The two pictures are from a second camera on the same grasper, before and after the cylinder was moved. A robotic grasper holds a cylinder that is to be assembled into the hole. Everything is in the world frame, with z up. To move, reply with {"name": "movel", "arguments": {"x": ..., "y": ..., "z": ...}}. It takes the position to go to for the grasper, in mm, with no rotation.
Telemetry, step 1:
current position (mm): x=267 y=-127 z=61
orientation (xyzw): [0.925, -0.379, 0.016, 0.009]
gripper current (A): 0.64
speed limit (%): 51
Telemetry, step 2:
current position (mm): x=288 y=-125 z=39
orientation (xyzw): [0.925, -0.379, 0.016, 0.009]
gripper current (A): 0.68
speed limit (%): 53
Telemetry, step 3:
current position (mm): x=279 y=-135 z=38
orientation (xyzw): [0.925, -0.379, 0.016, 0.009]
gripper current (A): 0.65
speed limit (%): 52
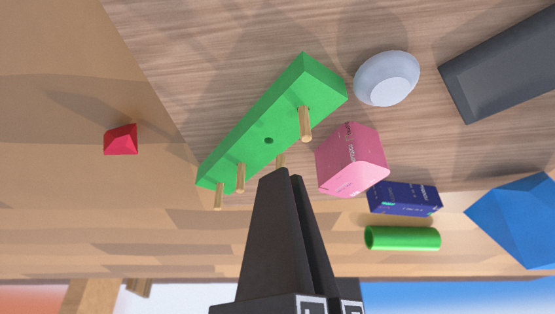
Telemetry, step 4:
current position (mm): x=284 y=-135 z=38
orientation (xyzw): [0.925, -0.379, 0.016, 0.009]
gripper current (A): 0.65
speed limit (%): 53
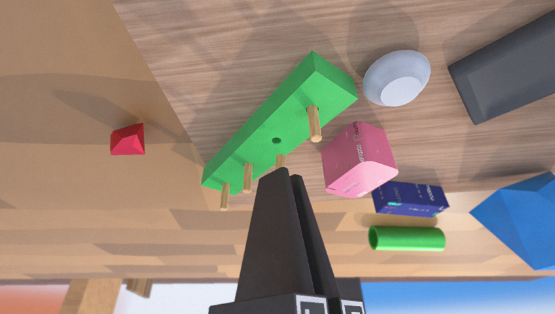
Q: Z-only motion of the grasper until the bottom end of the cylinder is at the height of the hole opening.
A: {"name": "movel", "arguments": {"x": 284, "y": -135, "z": 29}}
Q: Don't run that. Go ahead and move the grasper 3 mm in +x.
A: {"name": "movel", "arguments": {"x": 287, "y": -135, "z": 38}}
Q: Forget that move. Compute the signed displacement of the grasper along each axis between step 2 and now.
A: x=-4 y=-10 z=-1
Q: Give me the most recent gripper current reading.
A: 0.65 A
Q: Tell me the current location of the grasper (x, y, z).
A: x=284 y=-135 z=38
